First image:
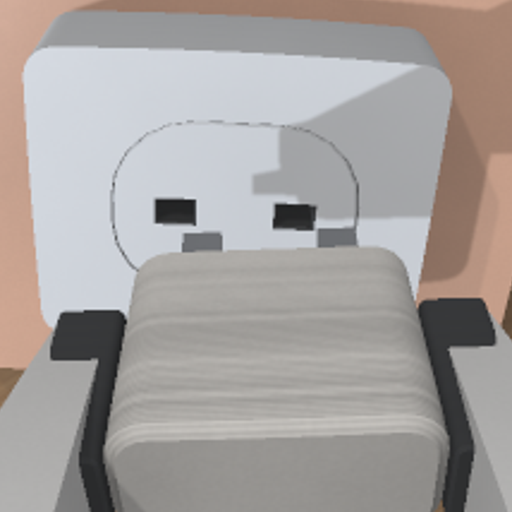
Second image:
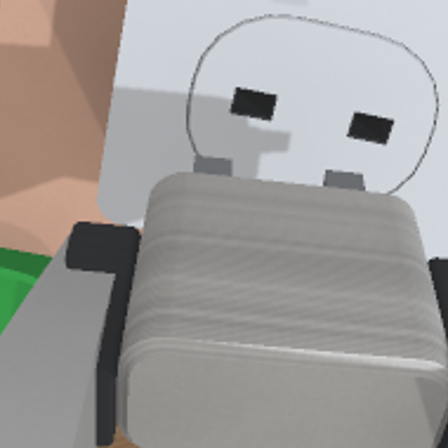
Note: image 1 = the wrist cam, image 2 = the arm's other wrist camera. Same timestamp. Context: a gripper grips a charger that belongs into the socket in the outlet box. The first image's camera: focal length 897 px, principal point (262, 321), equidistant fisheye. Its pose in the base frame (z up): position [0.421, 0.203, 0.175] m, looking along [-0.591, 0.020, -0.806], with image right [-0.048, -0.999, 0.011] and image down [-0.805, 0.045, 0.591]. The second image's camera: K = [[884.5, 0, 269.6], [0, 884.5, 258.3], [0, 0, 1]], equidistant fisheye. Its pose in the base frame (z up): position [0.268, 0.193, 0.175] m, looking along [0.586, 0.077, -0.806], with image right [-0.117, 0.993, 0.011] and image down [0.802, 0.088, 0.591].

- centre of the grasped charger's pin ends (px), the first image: (269, 238)
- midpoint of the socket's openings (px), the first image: (234, 214)
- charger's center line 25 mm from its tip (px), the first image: (272, 329)
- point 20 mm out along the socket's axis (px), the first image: (232, 274)
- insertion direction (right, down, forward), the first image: [-0.01, -0.59, 0.81]
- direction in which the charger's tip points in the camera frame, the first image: [-0.01, -0.59, 0.81]
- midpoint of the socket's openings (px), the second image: (312, 116)
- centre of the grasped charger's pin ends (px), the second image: (277, 173)
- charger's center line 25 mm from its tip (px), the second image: (280, 261)
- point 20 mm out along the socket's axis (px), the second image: (319, 172)
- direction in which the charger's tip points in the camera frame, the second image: [-0.01, -0.59, 0.81]
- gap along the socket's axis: 15.4 mm
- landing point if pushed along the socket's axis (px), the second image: (276, 130)
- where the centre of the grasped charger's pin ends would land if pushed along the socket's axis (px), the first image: (268, 195)
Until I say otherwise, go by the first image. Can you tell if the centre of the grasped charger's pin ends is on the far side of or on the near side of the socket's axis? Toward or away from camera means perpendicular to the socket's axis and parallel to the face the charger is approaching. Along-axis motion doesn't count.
near side
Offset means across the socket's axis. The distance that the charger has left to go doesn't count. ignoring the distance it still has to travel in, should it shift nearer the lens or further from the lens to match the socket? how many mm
further from the lens, 4.0 mm
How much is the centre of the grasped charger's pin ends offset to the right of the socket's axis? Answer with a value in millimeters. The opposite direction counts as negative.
6.1
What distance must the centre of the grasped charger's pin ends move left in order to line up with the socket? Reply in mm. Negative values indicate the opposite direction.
6.1
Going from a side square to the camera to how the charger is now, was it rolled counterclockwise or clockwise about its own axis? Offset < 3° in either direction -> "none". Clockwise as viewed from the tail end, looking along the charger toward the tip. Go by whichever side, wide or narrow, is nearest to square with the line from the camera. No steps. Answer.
none
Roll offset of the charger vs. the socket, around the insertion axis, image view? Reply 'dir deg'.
ccw 5
